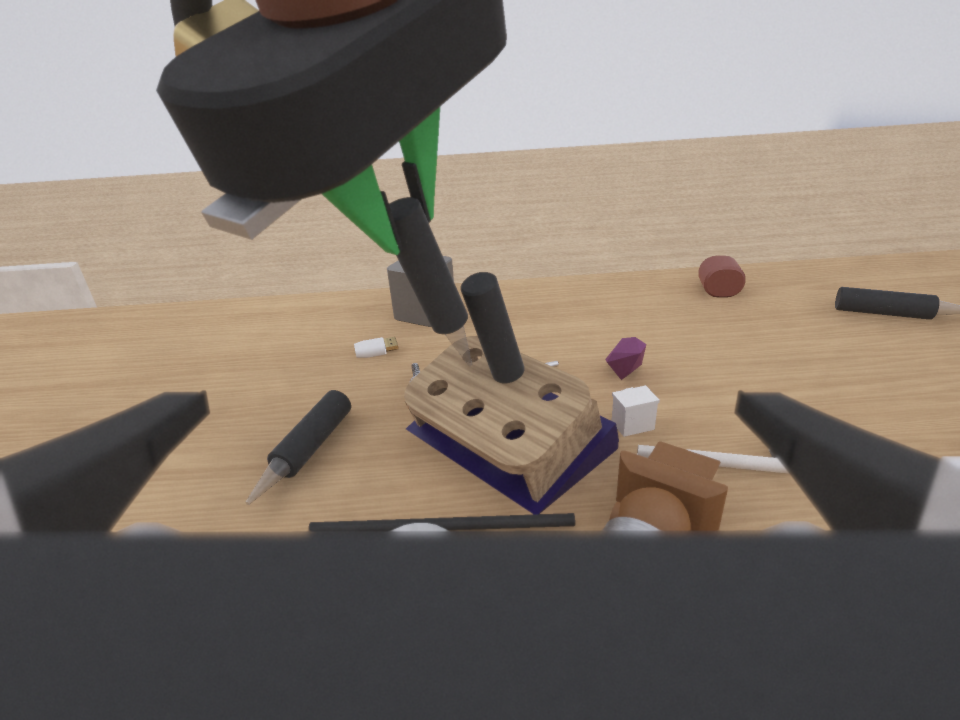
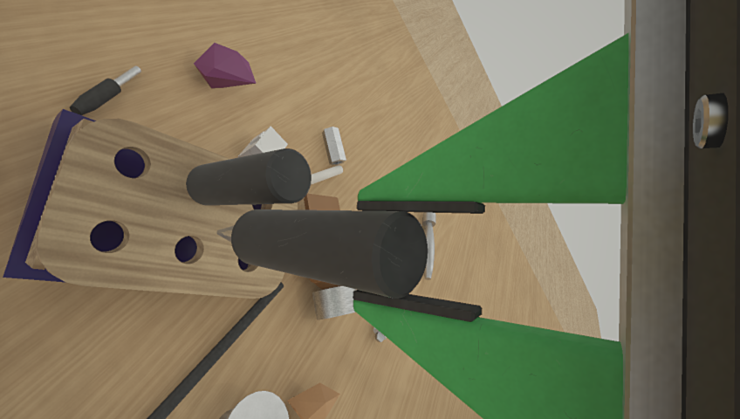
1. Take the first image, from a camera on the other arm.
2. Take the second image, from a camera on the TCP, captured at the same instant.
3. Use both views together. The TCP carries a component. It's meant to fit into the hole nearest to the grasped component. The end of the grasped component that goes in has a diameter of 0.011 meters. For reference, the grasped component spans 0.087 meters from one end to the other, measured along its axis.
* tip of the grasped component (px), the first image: (470, 364)
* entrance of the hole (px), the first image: (473, 407)
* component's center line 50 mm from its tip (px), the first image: (432, 283)
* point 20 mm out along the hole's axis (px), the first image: (461, 380)
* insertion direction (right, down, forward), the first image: [0.27, 0.70, 0.66]
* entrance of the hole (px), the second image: (189, 249)
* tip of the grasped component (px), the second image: (219, 232)
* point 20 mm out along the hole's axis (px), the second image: (211, 253)
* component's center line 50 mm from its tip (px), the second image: (297, 241)
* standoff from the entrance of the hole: 23.3 mm
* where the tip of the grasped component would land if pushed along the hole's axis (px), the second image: (193, 230)
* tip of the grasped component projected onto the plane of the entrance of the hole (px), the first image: (483, 396)
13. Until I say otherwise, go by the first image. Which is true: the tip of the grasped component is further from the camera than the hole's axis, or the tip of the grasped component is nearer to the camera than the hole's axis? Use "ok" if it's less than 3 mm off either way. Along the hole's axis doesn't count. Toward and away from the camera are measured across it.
further
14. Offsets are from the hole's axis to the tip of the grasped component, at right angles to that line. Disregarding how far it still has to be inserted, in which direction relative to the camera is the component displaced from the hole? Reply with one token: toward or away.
away
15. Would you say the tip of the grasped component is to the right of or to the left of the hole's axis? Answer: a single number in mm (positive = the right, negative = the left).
6.7
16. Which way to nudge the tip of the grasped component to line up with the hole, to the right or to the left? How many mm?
left, 6.7 mm
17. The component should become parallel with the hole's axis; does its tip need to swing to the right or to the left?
left
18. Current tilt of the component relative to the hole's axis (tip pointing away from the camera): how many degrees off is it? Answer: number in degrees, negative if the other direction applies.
-2
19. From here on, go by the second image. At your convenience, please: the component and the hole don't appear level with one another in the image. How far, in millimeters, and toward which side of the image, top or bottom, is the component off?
Toward the top, 8.1 mm
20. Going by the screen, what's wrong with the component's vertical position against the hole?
It's high
